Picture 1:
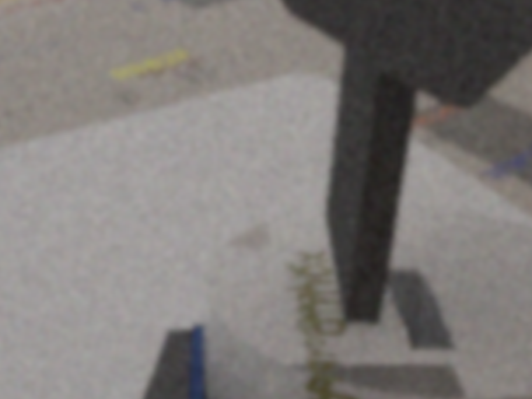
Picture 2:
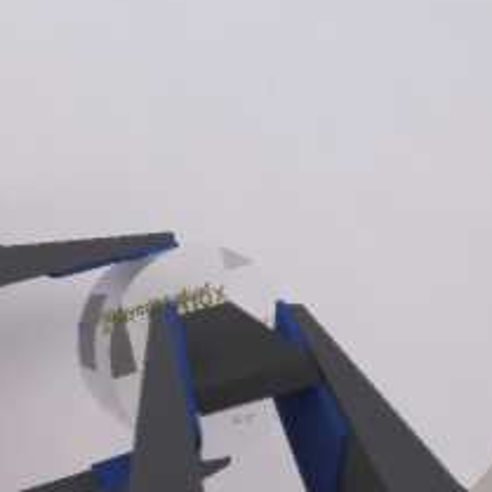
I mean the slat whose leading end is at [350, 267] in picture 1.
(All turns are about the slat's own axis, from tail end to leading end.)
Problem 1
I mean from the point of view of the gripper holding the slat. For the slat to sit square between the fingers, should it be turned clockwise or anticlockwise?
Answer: Clockwise
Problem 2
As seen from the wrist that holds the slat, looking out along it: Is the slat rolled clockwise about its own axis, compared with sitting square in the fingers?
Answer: No
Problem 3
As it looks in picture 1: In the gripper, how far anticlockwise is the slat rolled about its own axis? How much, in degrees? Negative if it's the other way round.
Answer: 14
